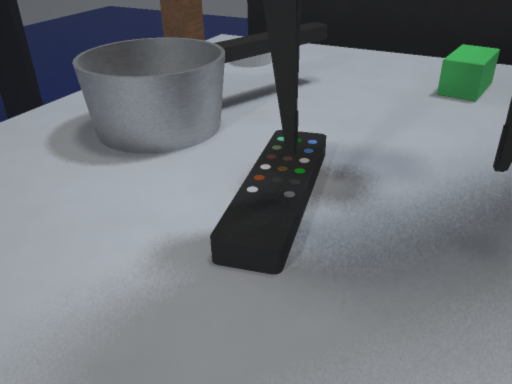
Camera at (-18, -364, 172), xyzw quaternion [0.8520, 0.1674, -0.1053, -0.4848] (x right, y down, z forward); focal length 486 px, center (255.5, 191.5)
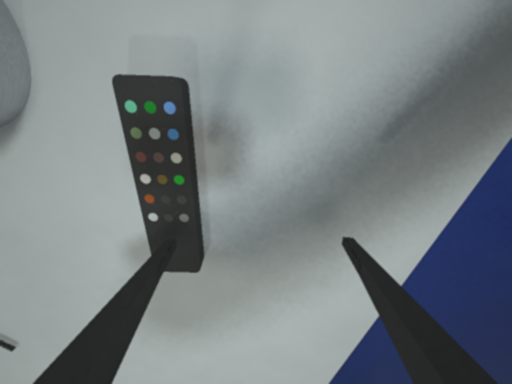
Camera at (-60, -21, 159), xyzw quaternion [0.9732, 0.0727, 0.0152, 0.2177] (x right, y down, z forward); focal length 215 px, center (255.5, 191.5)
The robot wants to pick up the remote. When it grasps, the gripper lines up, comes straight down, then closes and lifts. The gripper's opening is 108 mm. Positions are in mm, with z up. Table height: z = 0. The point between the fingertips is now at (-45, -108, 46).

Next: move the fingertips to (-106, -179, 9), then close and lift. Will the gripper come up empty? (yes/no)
yes

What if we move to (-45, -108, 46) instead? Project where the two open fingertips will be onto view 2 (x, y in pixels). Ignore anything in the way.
(176, 241) and (342, 239)

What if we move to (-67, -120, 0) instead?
(169, 216) and (294, 214)

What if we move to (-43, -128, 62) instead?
(172, 284) and (344, 282)

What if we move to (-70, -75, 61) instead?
(117, 203) and (326, 200)

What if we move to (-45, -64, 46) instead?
(175, 180) and (366, 177)

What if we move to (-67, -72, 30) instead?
(149, 176) and (317, 174)
